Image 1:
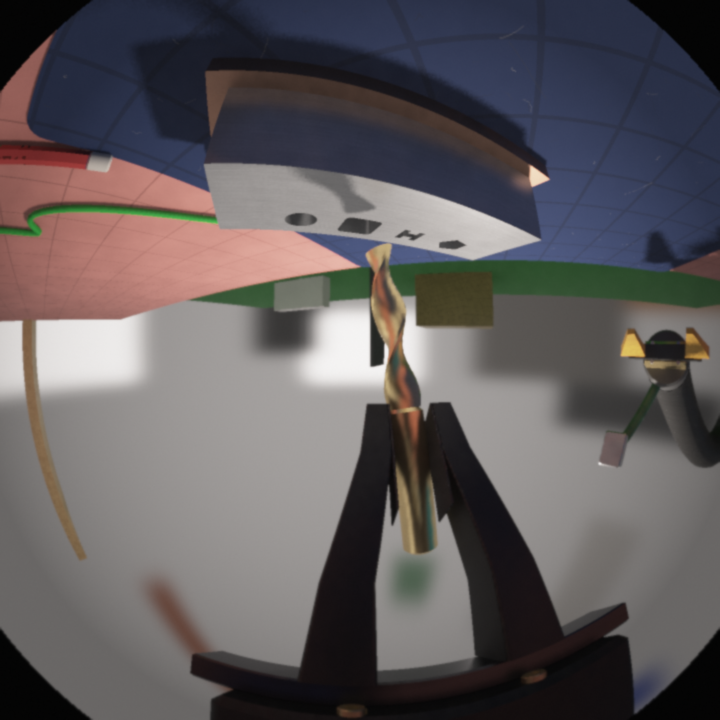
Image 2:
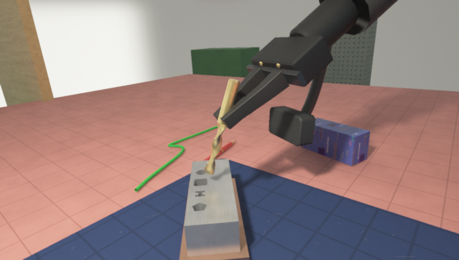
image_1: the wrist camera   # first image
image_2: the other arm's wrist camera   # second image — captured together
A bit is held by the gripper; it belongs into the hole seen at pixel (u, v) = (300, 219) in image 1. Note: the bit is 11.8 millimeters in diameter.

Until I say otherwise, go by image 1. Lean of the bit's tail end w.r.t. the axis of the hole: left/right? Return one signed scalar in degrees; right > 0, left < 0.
6
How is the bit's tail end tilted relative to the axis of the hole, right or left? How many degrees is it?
6° right
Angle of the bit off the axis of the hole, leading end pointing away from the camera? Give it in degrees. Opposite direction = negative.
17
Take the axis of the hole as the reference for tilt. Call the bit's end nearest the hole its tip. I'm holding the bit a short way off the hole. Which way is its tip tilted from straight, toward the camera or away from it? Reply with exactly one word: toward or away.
away
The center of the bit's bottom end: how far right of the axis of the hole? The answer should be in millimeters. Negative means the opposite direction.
30.5
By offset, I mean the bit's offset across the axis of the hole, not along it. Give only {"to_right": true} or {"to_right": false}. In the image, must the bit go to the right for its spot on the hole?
{"to_right": false}
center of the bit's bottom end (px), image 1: (378, 250)
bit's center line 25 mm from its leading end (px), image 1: (389, 308)
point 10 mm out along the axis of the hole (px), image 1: (299, 242)
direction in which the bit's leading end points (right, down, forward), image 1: [-0.12, -0.97, 0.22]
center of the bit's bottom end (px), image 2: (208, 172)
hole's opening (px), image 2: (201, 172)
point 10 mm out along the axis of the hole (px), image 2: (200, 165)
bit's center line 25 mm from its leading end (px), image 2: (214, 153)
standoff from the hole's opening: 13.6 mm
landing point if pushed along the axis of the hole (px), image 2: (209, 183)
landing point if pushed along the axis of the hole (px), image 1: (377, 219)
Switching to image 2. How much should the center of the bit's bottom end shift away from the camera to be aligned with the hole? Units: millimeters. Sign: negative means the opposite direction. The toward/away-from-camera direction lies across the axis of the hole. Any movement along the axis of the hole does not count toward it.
29.3
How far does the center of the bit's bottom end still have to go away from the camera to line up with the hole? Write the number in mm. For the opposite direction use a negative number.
29.3
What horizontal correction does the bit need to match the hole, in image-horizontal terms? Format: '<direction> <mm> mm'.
left 8.7 mm
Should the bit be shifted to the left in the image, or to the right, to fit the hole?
It should be shifted to the left.
